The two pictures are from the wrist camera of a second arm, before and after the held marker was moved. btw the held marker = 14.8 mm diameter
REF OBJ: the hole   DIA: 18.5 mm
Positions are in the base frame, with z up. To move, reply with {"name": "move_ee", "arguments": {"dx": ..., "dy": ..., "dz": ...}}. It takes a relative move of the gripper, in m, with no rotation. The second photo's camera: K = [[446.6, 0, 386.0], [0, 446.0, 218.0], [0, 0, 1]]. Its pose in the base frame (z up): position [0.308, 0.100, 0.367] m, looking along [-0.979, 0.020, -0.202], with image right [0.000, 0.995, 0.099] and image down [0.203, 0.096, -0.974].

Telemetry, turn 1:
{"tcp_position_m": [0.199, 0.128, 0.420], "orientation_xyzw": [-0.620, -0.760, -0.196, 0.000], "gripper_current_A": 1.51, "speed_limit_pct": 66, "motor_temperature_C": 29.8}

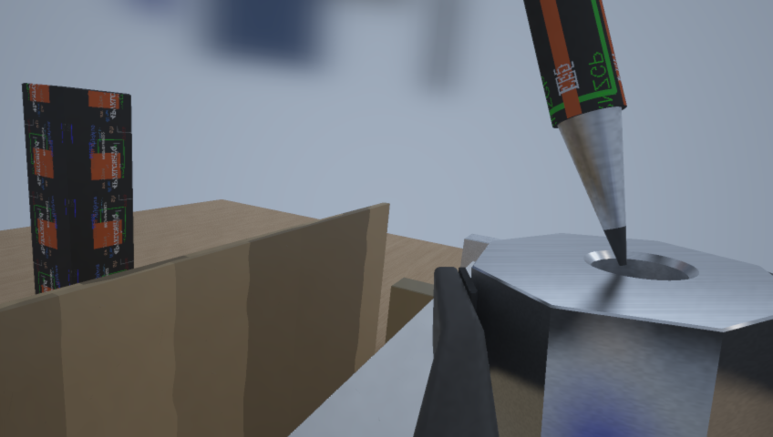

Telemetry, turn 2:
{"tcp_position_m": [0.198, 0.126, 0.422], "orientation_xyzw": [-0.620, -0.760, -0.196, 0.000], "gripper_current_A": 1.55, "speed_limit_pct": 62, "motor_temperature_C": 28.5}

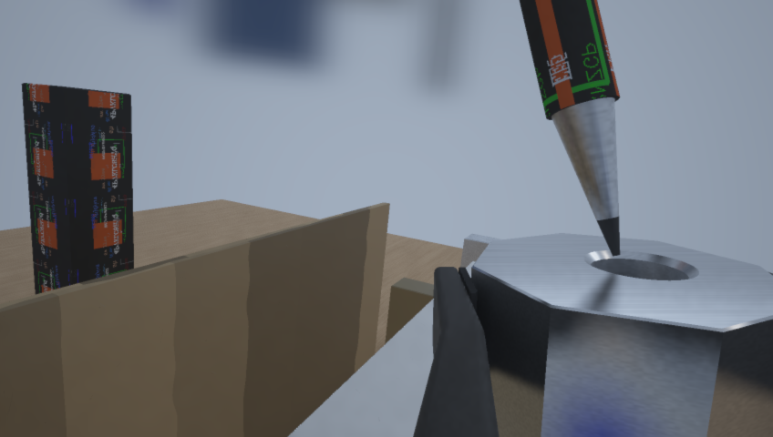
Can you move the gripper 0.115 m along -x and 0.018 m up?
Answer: {"name": "move_ee", "arguments": {"dx": -0.115, "dy": 0.000, "dz": 0.018}}

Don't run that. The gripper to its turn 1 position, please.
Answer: {"name": "move_ee", "arguments": {"dx": 0.001, "dy": 0.002, "dz": -0.002}}
